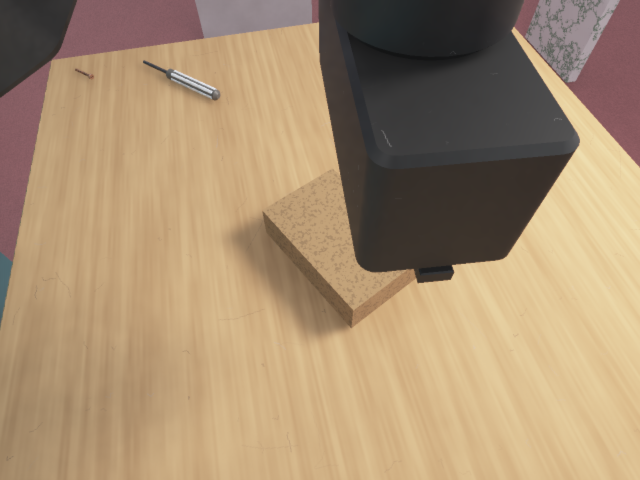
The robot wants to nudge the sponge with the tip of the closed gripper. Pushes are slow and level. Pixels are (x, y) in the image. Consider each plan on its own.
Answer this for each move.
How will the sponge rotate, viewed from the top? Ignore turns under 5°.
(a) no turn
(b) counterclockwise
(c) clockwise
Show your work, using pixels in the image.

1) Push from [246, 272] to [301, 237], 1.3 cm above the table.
Center of mass: [341, 242]
Looking along the push, its line passes 2.5 cm left of the center of mass.
Pushing on the left turns it clockwise.
Answer: c

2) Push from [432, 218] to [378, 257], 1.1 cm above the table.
Center of mass: [341, 242]
Looking along the push, its line passes 2.7 cm left of the center of mass.
Pushing on the left turns it clockwise.
Answer: c

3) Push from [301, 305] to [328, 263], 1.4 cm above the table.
Center of mass: [341, 242]
The line of the push goes through the center of mass.
That leaves almost no lever to turn it.
Answer: a

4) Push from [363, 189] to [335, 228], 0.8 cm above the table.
Center of mass: [341, 242]
Looking along the push, its line passes 1.4 cm right of the center of mass.
Pushing on the right turns it counterclockwise.
Answer: b

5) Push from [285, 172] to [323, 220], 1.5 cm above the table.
Center of mass: [341, 242]
The line of the push goes through the center of mass.
That leaves almost no lever to turn it.
Answer: a

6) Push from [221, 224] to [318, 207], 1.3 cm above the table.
Center of mass: [341, 242]
Looking along the push, its line passes 4.0 cm left of the center of mass.
Pushing on the left turns it clockwise.
Answer: c

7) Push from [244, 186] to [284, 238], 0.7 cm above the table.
Center of mass: [341, 242]
Looking along the push, its line passes 3.2 cm right of the center of mass.
Pushing on the right turns it counterclockwise.
Answer: b

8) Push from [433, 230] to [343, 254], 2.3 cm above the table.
Center of mass: [341, 242]
Looking along the push, its line passes 1.5 cm left of the center of mass.
Pushing on the left turns it clockwise.
Answer: c
